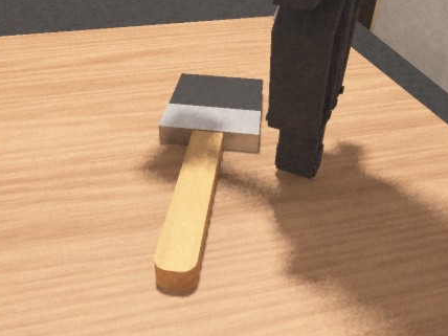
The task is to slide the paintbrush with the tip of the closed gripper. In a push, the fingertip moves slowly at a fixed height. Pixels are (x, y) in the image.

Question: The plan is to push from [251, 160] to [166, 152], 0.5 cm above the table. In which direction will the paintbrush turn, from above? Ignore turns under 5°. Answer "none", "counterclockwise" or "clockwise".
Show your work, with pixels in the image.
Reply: In the image, it goes mostly left.
The center of mass is at [209, 133].
The push's line passes below the center of mass.
Pushing left, below the center of mass, turns it clockwise.
Answer: clockwise
